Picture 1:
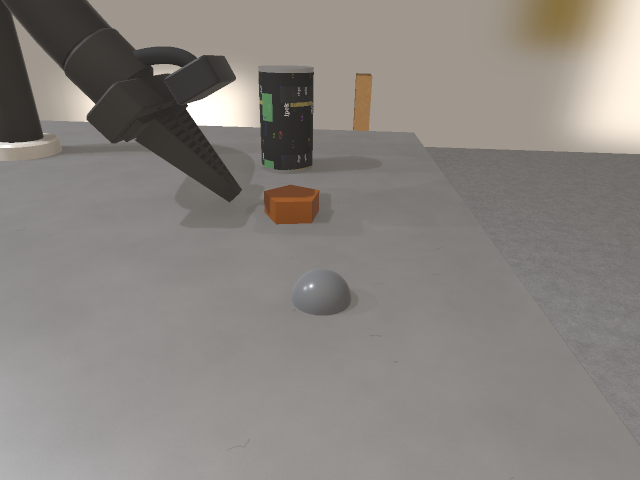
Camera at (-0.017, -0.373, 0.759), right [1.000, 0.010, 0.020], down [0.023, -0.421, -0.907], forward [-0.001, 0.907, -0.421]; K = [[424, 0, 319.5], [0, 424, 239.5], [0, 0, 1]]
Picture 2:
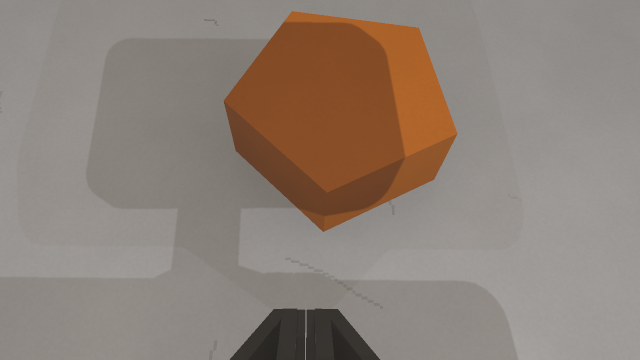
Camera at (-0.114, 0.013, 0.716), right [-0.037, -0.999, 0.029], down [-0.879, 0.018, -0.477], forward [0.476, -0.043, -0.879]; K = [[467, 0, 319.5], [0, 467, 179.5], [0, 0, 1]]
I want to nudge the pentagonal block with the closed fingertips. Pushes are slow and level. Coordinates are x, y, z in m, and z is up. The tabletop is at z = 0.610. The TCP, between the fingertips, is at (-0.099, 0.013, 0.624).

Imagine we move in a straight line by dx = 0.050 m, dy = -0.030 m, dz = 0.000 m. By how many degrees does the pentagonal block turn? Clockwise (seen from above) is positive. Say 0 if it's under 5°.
-24
